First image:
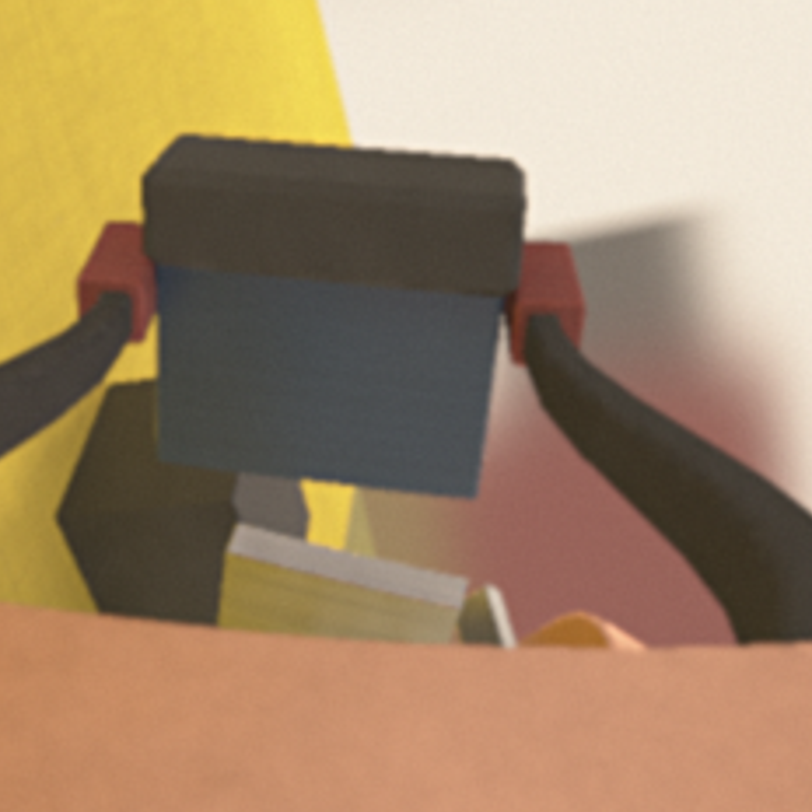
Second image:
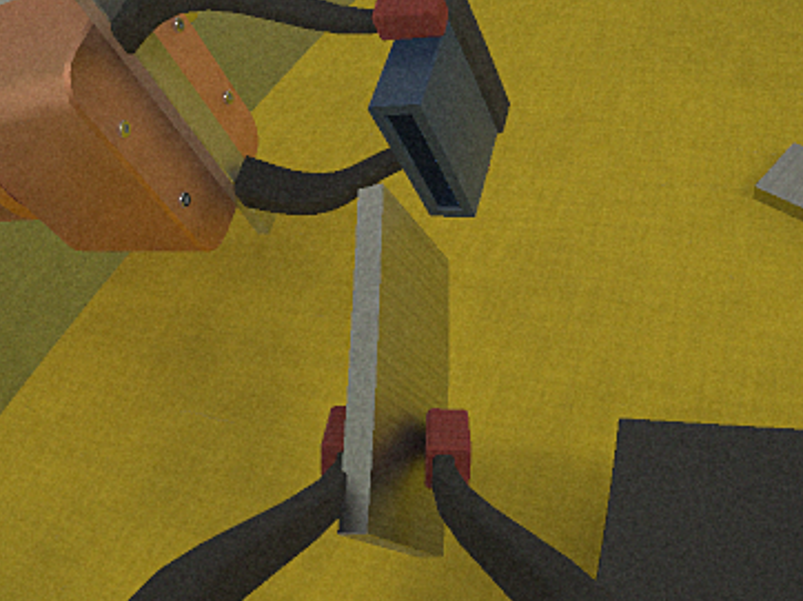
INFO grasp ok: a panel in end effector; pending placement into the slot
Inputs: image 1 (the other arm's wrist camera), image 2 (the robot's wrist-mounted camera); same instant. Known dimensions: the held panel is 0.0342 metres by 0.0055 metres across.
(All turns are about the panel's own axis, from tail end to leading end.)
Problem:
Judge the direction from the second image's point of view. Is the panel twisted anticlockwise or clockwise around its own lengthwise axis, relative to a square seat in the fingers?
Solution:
anticlockwise

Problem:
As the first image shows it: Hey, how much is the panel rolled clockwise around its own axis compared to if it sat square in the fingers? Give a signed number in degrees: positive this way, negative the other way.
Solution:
24

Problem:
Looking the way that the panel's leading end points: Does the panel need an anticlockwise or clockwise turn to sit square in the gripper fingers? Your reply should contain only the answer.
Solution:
clockwise

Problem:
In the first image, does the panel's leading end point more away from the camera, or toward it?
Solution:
toward
